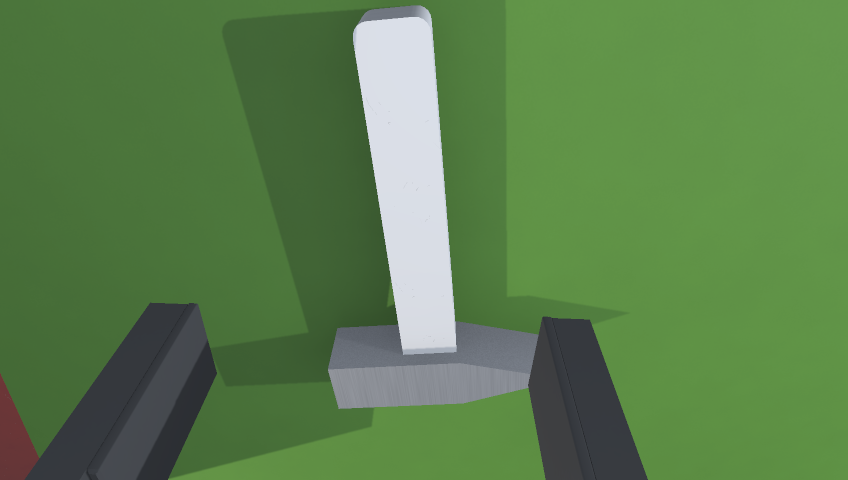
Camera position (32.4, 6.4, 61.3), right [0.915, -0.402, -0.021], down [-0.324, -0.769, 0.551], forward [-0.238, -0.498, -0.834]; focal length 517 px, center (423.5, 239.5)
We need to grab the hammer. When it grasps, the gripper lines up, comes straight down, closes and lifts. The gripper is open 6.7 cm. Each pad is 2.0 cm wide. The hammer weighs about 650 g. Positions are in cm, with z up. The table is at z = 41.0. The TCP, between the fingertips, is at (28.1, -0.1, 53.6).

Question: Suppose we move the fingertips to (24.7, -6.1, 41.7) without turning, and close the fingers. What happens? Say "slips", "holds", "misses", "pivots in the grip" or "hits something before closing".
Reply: pivots in the grip

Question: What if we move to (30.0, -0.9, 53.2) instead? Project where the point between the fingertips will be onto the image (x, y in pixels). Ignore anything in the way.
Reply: (471, 333)

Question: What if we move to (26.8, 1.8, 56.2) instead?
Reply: (219, 405)

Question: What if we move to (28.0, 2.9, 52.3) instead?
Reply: (301, 197)
